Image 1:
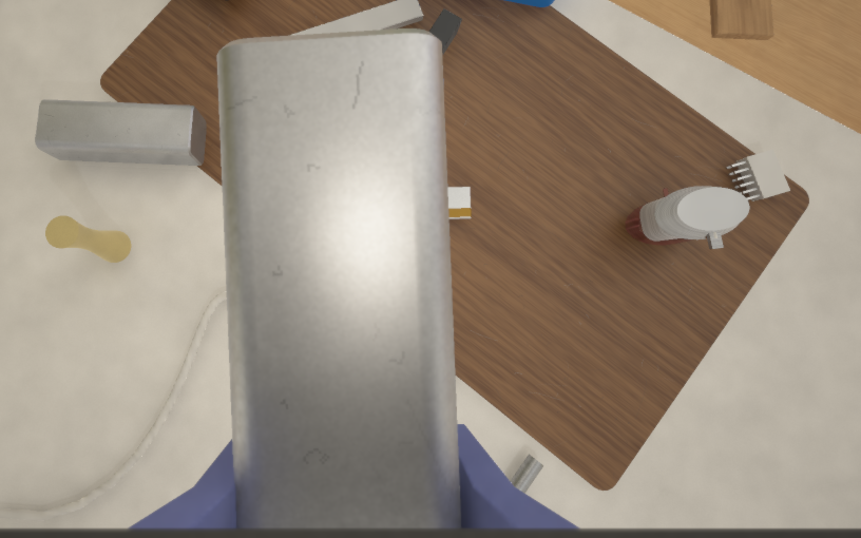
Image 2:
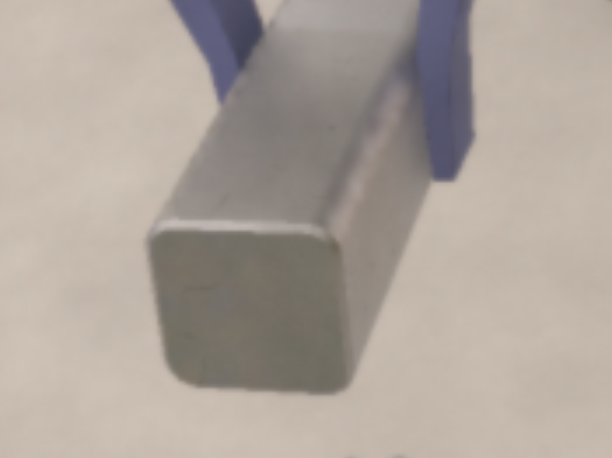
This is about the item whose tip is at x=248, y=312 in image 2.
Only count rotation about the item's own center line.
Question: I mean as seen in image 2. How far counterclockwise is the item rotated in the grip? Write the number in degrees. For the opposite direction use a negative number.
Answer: -3
